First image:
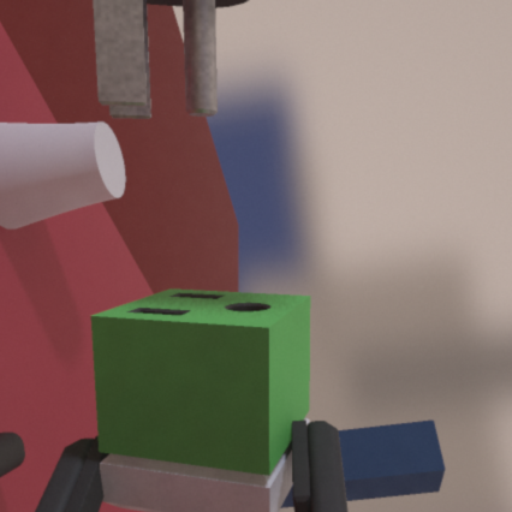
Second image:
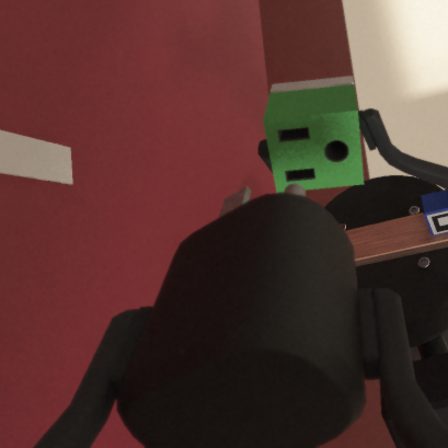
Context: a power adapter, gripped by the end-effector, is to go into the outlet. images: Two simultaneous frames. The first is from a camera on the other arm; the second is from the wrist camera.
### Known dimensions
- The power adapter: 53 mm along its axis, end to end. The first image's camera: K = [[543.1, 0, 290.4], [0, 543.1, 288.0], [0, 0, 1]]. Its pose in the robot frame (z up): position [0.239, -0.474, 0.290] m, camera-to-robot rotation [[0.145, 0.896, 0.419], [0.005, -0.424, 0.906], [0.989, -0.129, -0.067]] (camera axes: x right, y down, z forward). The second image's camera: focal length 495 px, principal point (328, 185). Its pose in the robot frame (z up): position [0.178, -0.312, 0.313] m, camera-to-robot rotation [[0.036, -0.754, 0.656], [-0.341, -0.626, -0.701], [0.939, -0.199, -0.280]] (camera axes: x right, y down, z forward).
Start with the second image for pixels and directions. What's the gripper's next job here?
Roll the power adapter 27 deg clockwise, as seen from its tail end. Move the power adapter 9.2 mm right and 1.3 mm farther from the camera. Then guide it straight in.
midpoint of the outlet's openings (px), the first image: (210, 304)
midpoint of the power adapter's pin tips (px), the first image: (162, 113)
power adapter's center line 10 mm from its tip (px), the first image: (160, 43)
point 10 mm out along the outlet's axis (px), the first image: (209, 238)
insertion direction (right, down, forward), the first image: [0.00, 0.99, 0.17]
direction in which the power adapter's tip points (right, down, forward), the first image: [0.00, 0.99, 0.17]
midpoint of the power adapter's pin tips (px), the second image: (273, 203)
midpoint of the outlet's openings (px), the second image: (315, 153)
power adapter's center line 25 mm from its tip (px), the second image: (261, 279)
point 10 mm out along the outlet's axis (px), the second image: (314, 171)
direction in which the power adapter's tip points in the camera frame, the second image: [-0.01, -0.52, 0.85]
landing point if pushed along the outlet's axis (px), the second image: (282, 145)
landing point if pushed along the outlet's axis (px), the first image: (169, 298)
